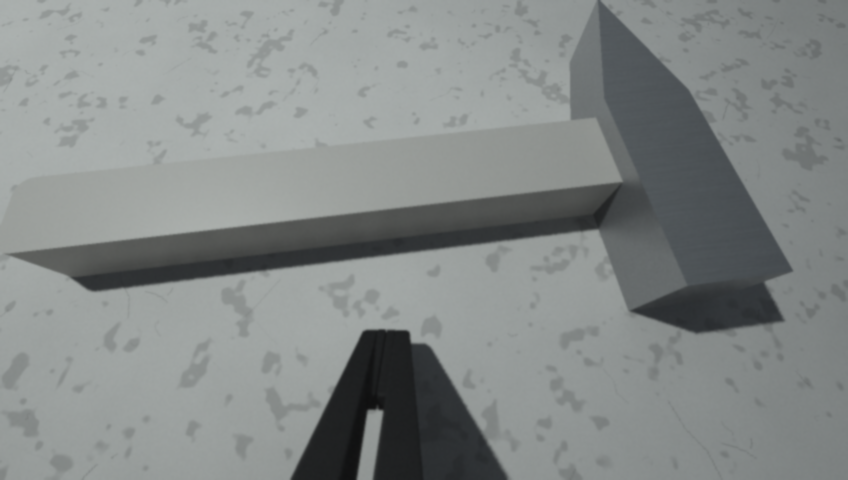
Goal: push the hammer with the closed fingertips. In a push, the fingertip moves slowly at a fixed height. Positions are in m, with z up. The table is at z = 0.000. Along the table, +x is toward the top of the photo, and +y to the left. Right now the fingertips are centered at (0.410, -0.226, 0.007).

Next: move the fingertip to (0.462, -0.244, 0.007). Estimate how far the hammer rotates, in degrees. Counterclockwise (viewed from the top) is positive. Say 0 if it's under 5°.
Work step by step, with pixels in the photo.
The push goes from (387, 335) to (449, 173).
In the photo, it goes mostly up.
The center of mass is at (612, 169). Projected to the push's height, it's at (604, 179).
The push's line passes left of the center of mass.
Pushing up, left of the center of mass, turns it clockwise.
Answer: -16
